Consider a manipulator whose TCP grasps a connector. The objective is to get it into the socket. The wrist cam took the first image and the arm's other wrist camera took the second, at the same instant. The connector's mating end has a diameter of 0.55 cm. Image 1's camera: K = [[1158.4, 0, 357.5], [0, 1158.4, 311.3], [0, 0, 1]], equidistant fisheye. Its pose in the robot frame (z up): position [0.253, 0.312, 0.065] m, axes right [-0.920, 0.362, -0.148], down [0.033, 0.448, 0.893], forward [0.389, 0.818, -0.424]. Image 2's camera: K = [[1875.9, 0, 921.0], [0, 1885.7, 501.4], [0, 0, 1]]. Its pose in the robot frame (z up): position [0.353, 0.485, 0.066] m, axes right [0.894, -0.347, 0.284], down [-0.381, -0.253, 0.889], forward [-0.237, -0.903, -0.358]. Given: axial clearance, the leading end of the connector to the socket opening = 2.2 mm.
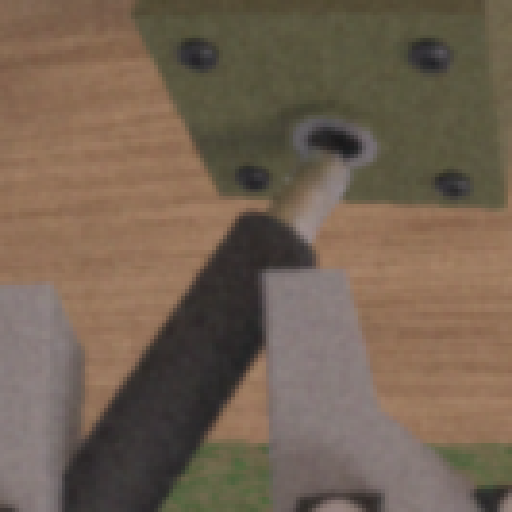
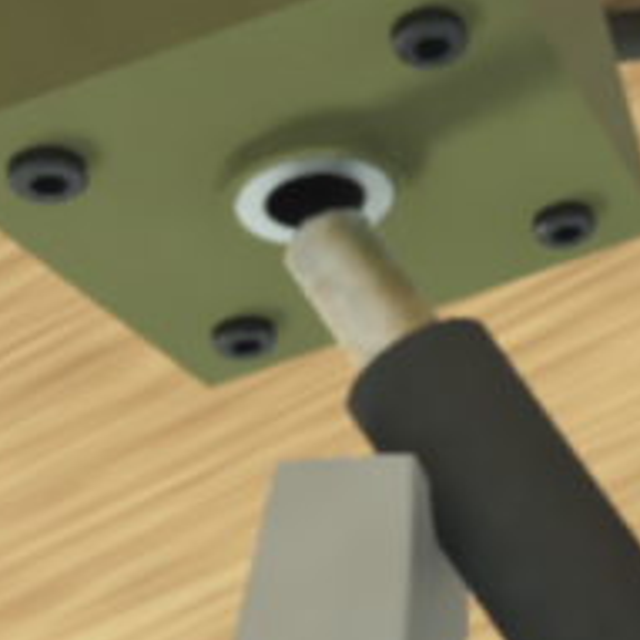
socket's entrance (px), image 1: (334, 143)
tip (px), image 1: (331, 162)
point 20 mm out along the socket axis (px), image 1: (301, 316)
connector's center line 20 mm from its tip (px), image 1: (229, 312)
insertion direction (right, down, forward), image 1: [0.15, -0.89, 0.42]
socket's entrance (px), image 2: (315, 201)
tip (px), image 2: (321, 232)
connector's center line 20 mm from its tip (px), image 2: (502, 490)
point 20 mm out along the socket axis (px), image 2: (375, 500)
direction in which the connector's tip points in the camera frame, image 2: [-0.59, -0.76, 0.26]
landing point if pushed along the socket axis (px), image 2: (314, 200)
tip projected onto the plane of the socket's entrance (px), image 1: (335, 144)
